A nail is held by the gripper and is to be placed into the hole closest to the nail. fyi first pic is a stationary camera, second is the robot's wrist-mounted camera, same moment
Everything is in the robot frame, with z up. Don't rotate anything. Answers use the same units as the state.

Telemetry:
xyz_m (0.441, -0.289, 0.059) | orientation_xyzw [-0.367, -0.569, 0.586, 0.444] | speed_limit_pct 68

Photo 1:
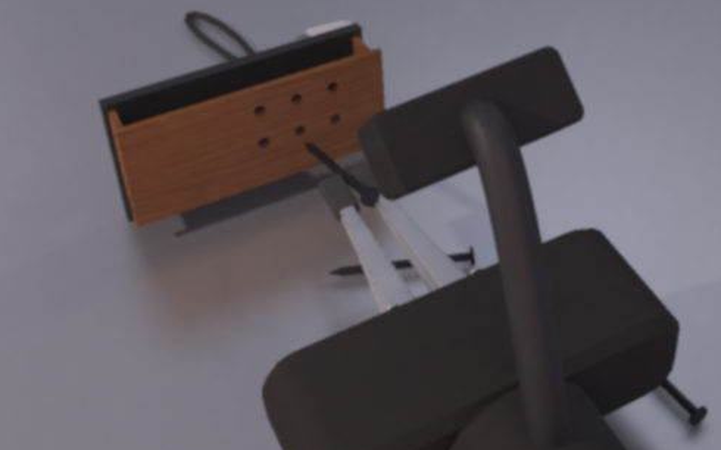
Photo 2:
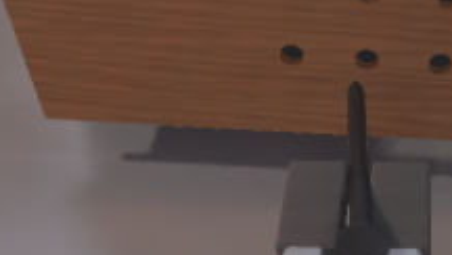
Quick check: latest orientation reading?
[-0.367, -0.569, 0.586, 0.444]
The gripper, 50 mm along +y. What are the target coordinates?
(0.441, -0.239, 0.059)
